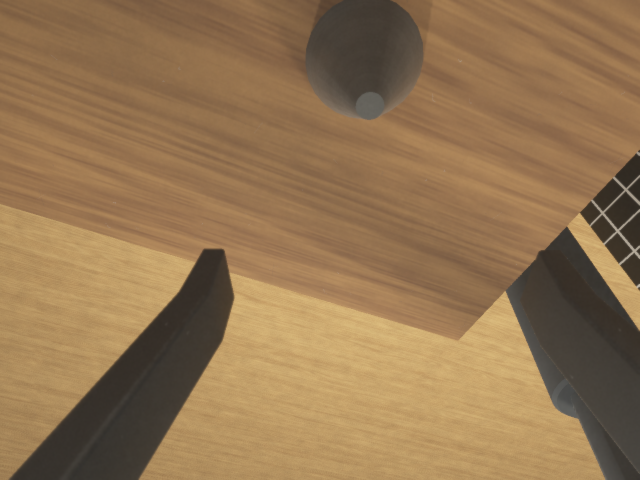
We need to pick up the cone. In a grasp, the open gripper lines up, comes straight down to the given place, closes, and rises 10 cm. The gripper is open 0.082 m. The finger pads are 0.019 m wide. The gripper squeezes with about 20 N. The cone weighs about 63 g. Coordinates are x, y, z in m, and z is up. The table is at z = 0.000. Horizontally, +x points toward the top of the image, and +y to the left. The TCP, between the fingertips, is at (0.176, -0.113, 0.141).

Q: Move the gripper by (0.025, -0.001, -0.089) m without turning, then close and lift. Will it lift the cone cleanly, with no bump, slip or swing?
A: Yes

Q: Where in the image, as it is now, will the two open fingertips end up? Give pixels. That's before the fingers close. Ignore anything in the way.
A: (269, 80) and (473, 77)

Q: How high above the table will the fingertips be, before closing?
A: 0.052 m

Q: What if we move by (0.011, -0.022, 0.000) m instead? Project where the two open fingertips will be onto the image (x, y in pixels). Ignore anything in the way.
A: (306, 248) and (627, 249)
